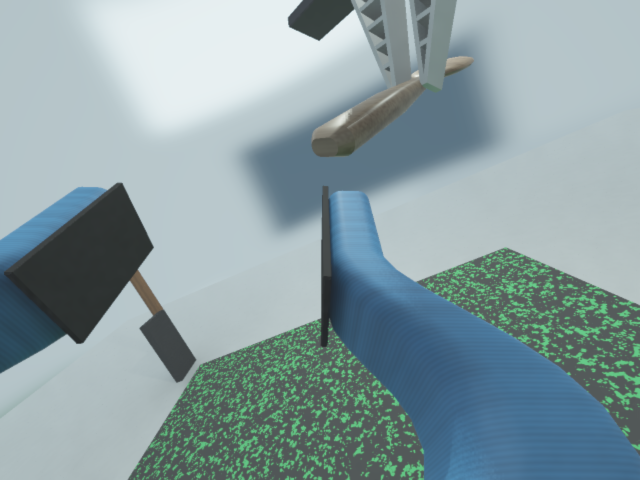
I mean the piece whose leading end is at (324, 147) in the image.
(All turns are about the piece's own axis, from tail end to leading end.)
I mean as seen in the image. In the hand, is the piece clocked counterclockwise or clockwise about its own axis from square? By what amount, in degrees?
clockwise, 16 degrees
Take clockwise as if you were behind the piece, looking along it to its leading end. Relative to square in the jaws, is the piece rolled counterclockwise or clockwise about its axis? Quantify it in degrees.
counterclockwise, 16 degrees
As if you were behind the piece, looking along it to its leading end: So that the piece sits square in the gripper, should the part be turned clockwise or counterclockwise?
clockwise
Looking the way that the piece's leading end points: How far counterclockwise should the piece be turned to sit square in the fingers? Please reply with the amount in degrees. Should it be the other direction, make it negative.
-16
